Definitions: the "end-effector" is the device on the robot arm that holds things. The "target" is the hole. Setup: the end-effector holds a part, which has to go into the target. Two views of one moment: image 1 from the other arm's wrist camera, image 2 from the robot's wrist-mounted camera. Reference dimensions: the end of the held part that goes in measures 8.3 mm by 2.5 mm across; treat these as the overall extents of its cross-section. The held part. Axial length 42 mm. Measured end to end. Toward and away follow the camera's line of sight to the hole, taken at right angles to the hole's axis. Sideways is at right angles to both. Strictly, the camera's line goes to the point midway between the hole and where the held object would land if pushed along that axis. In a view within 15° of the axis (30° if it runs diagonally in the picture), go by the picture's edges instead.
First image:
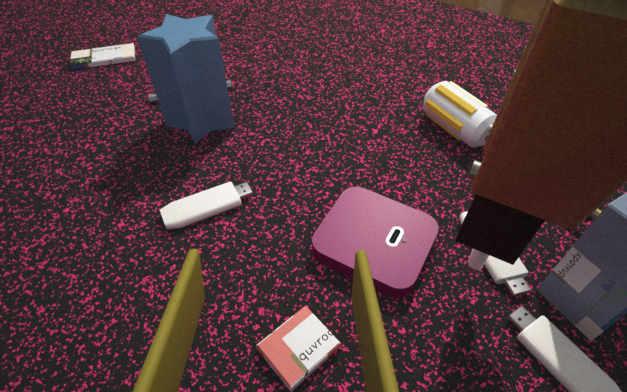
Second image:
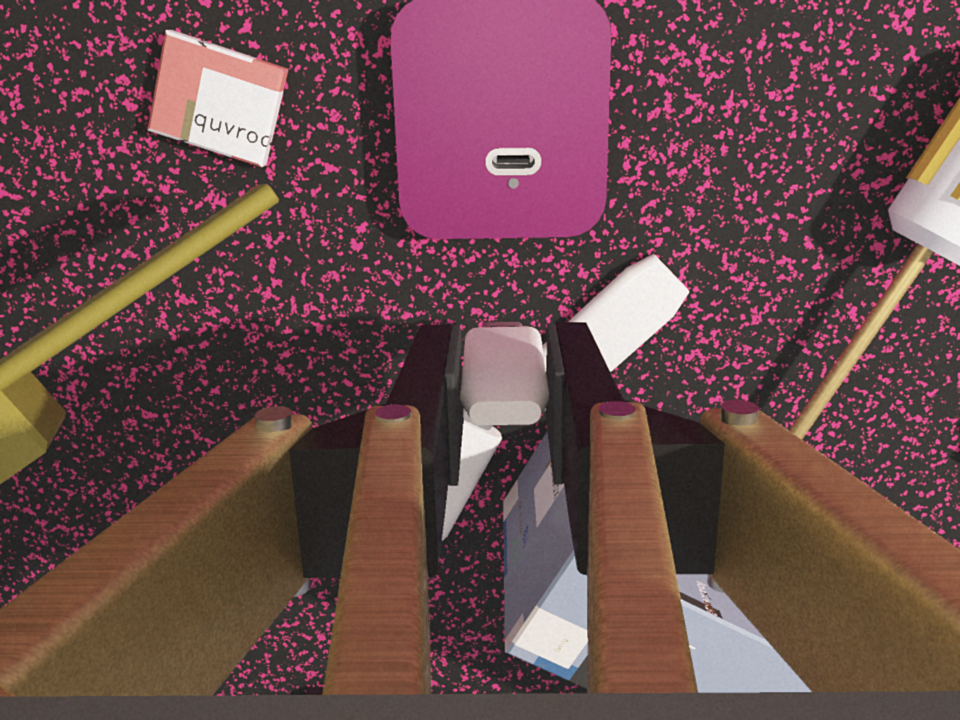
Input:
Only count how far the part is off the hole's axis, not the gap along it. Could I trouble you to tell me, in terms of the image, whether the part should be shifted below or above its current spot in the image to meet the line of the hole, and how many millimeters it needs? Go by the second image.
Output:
Above, 32.5 mm

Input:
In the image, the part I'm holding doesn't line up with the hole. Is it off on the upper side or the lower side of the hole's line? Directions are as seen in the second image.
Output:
lower

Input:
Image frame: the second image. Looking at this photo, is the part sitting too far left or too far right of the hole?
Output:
It's sitting too far left.

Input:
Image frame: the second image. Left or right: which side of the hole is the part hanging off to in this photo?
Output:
left
